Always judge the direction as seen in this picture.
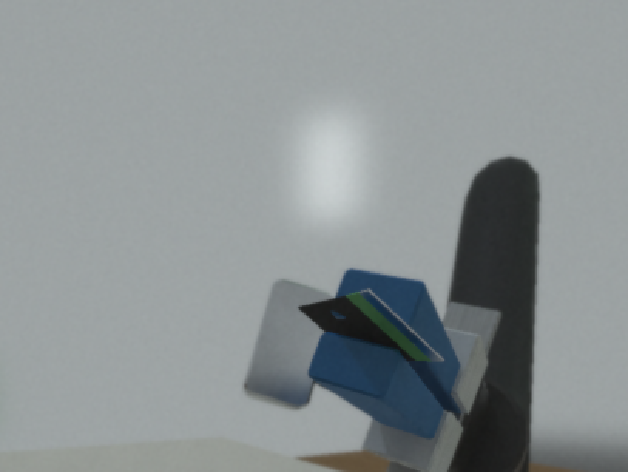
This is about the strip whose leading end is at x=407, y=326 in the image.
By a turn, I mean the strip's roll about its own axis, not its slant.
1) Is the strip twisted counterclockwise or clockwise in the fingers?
Clockwise
